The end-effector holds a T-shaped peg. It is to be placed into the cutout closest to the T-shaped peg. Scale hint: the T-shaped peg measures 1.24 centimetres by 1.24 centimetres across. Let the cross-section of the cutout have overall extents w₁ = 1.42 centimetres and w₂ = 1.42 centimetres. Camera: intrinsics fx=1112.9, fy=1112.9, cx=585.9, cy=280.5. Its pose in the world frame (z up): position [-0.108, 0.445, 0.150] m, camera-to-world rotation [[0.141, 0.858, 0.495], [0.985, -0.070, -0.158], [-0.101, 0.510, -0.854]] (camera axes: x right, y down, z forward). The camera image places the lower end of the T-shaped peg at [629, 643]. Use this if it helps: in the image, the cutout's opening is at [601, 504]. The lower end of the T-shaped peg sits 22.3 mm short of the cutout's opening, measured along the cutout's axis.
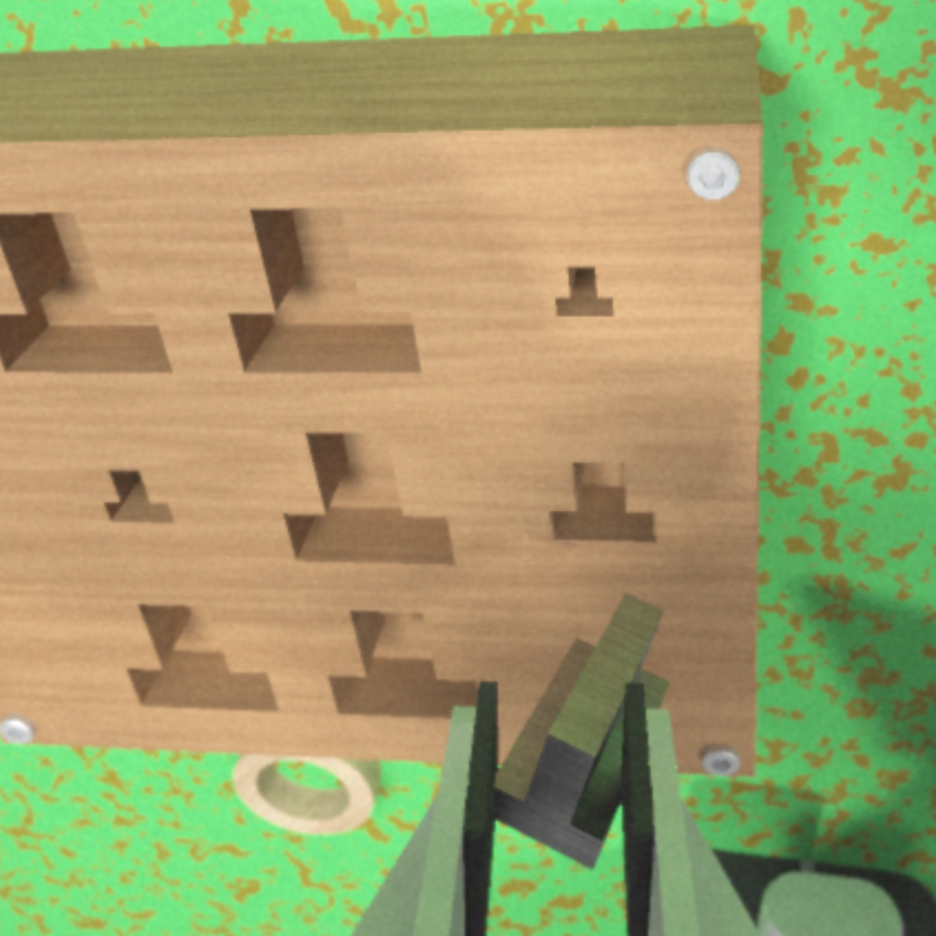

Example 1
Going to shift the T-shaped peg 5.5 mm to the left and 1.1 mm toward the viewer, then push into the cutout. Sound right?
No. Swing the T-shaped peg's rear end 13° to the right and 15° away from the viewer, pivoting on its tip. Roll it 18° anticlockwise, as seen from its rear end. Then make that move, and push it straight in.
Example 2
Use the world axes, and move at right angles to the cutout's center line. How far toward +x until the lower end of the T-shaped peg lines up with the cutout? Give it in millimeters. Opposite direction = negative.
-2.2
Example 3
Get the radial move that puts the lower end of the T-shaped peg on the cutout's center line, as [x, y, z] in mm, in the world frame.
[-2.2, -5.1, 0.0]
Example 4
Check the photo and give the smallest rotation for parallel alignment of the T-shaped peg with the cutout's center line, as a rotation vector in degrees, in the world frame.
[-10, 18, 0]
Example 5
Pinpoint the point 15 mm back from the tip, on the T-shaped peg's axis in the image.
[591, 717]
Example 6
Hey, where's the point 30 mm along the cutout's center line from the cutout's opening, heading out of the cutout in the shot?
[577, 683]
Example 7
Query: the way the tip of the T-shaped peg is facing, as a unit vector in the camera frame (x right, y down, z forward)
[0.30, -0.23, 0.92]
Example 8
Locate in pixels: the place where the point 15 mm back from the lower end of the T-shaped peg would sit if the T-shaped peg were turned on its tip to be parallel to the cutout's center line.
[619, 751]
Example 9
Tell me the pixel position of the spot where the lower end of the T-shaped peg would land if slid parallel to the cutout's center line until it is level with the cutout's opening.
[640, 515]
